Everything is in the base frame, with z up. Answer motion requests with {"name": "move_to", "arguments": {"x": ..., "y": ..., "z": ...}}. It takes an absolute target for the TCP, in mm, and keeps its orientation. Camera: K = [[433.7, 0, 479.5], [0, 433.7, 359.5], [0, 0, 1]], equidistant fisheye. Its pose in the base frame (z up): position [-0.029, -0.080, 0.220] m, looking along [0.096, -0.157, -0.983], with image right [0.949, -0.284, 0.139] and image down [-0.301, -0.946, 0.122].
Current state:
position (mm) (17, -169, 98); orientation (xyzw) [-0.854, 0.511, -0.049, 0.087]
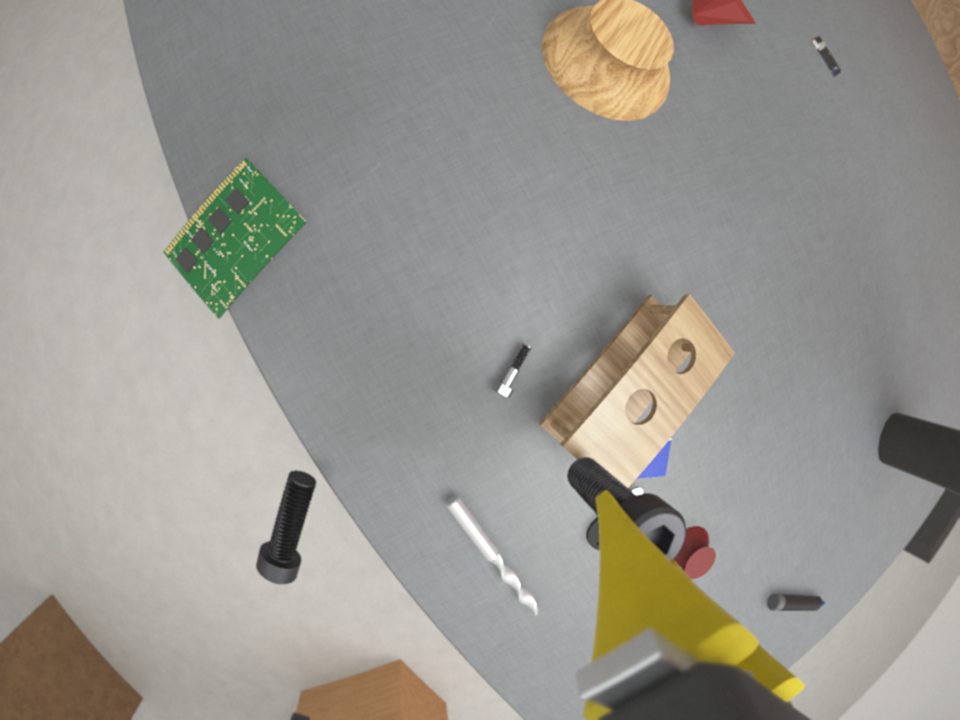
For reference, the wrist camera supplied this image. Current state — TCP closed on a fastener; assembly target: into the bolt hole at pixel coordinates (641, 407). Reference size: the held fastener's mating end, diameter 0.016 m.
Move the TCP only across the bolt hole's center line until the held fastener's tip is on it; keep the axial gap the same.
{"name": "move_to", "arguments": {"x": 55, "y": -152, "z": 98}}
